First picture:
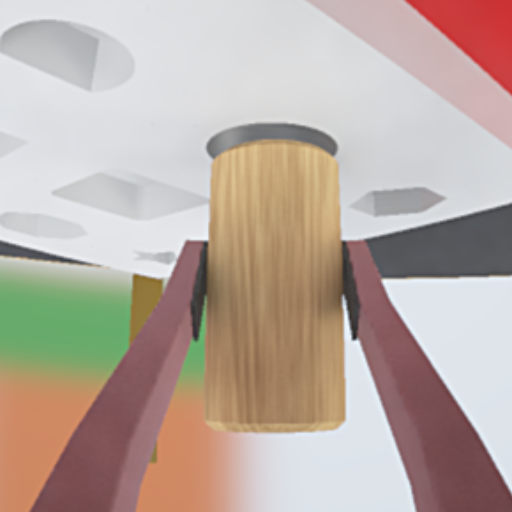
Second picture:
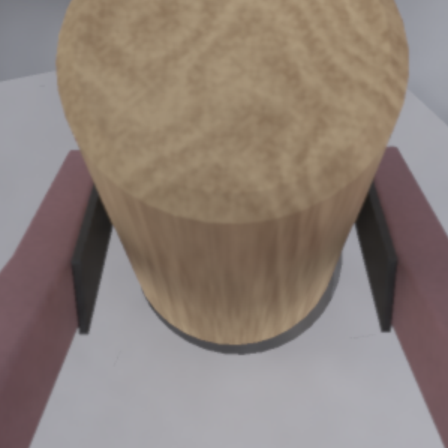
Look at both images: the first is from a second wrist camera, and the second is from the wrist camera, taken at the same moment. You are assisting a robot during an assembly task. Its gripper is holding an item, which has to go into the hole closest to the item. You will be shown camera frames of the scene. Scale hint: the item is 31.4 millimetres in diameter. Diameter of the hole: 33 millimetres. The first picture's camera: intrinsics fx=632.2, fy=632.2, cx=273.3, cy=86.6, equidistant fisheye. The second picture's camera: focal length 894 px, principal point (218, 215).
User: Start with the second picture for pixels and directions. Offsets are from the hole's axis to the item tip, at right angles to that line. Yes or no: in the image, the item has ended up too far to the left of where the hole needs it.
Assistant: Yes

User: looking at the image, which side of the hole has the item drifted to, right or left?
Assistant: left

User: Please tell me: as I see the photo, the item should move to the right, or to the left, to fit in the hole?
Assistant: To the right
